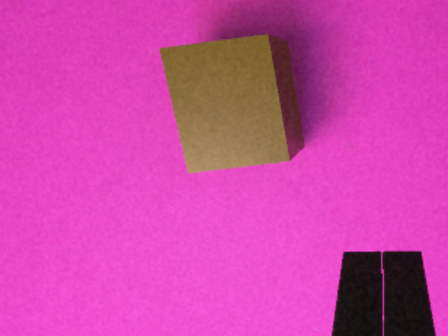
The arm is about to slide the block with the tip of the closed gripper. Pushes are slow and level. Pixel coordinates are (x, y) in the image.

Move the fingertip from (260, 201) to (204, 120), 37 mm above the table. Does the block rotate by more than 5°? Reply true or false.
true
